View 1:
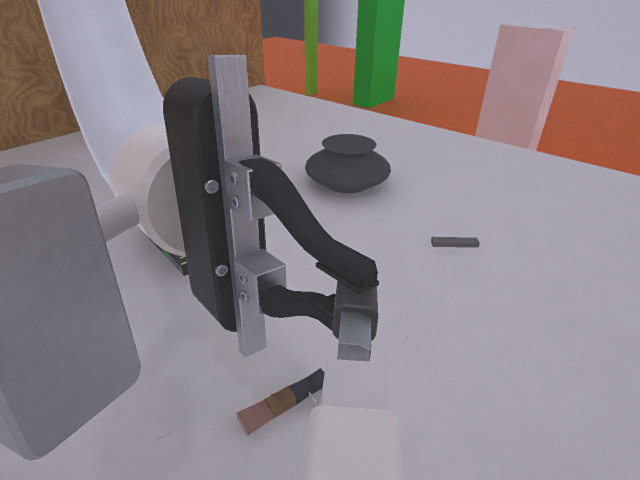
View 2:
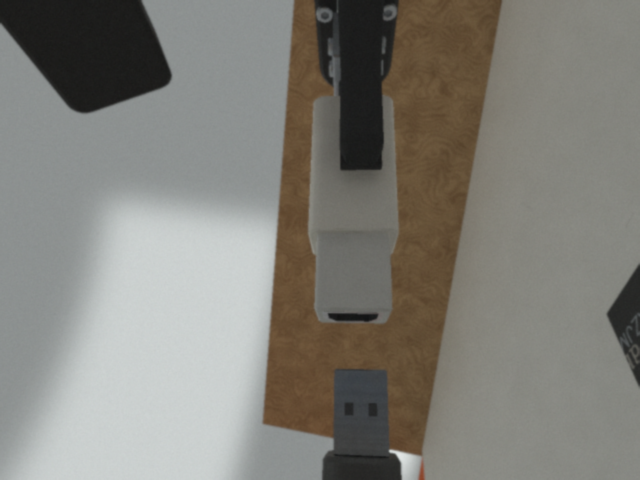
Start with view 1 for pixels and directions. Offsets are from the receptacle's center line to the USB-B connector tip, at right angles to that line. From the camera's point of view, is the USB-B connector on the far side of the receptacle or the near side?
The far side
